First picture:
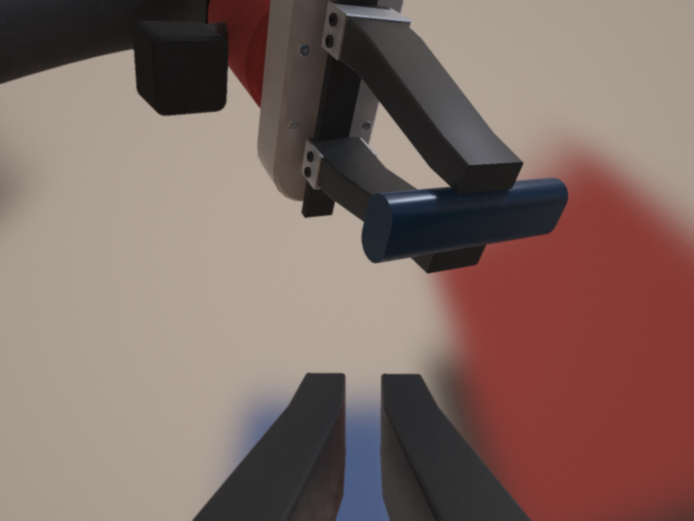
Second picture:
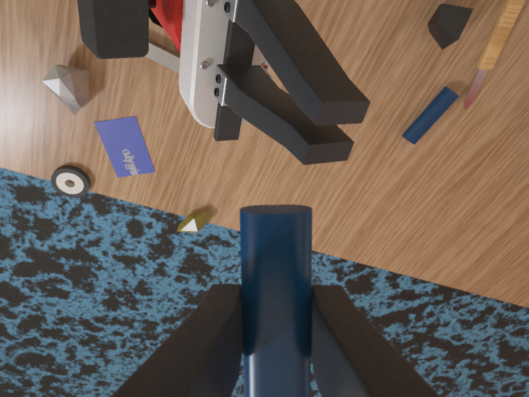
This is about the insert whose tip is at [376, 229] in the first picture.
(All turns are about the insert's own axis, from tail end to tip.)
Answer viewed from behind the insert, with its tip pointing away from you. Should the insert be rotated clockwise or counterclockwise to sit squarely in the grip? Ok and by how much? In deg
Counterclockwise, 3°

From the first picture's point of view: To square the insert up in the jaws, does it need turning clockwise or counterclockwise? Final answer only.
Clockwise
